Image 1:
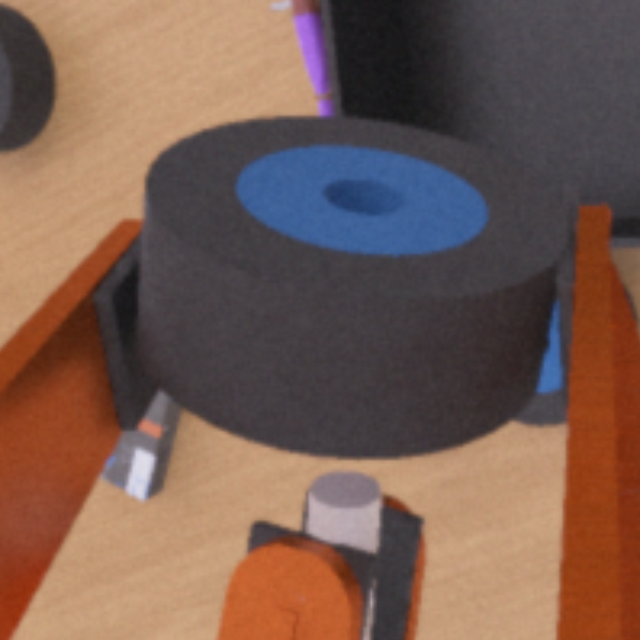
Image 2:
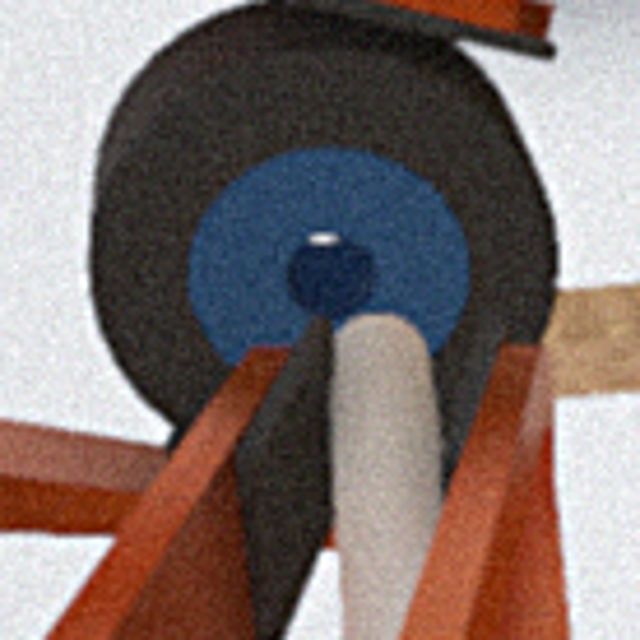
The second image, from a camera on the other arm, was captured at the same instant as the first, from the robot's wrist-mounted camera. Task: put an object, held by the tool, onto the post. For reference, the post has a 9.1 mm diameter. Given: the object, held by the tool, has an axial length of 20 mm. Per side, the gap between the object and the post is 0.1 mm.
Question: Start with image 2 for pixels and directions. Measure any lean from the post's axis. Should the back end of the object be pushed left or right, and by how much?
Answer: Right, 3°
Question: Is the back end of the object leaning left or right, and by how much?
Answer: Left, 3°
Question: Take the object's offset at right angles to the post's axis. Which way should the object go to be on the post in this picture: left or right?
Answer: right
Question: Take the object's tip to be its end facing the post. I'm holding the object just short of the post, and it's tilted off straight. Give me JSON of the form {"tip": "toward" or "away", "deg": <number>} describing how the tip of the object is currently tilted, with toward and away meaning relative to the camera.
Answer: {"tip": "away", "deg": 4}
